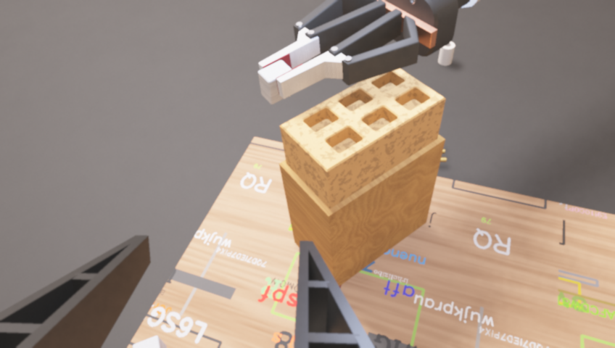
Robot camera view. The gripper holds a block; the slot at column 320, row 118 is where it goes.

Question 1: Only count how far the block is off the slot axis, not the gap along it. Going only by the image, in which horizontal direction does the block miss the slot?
Leftward
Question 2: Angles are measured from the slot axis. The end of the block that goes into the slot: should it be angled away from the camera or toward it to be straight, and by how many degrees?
Toward the camera, 4.9°
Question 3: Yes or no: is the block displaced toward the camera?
No
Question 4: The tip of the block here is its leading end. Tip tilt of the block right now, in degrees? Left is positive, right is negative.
+2.8°
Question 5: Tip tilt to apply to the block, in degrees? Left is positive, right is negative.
-2.8°
